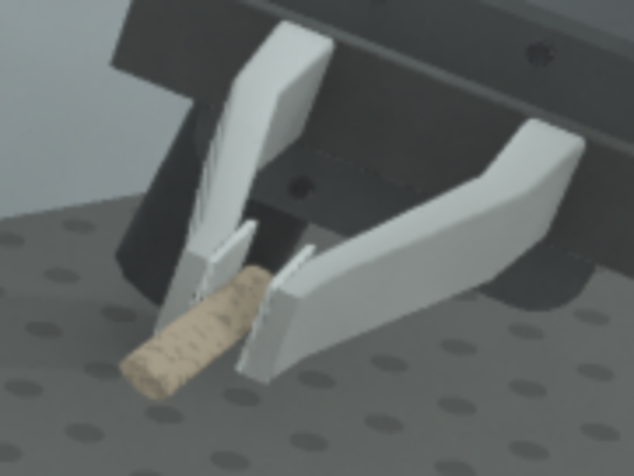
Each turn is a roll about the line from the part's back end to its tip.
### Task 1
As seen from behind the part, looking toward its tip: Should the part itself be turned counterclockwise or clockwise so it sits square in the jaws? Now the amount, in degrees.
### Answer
Clockwise, 14.7°
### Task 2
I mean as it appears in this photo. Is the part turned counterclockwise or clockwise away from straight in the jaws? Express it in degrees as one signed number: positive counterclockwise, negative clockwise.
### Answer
-14.7
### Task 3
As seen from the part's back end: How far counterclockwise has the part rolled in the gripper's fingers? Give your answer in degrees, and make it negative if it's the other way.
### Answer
14.7
